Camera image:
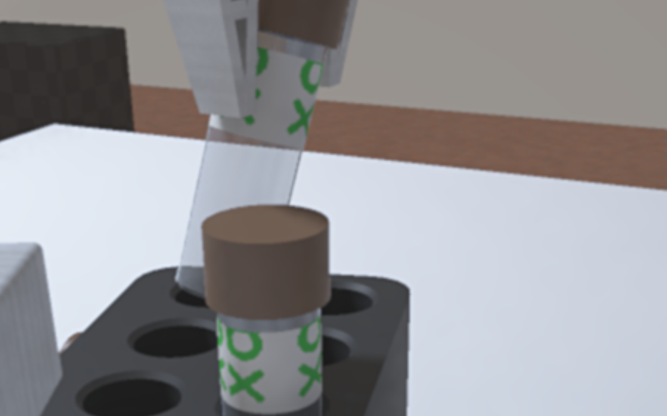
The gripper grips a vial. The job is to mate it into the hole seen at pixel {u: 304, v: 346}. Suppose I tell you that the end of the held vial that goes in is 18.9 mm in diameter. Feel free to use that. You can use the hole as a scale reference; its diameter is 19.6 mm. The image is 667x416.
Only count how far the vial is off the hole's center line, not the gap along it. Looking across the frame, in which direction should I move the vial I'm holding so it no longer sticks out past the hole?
To the right.

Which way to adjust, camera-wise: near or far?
Far.

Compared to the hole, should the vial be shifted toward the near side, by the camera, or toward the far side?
Toward the far side, 5.1 mm.

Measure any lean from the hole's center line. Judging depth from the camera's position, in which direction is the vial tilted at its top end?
Away from the camera's position

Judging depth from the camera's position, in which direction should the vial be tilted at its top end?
Toward the camera's position

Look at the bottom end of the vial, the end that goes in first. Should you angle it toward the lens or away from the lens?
away

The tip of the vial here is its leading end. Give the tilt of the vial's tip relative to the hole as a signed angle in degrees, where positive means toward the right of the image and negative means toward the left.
-15.6°
